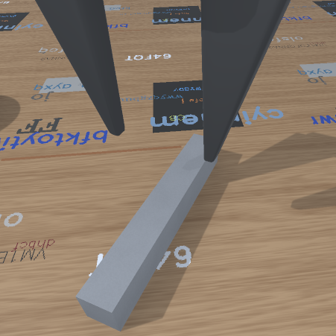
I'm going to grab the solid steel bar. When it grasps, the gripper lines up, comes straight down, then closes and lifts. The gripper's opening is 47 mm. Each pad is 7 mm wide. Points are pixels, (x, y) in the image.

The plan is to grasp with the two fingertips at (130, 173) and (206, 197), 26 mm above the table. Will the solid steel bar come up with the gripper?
No
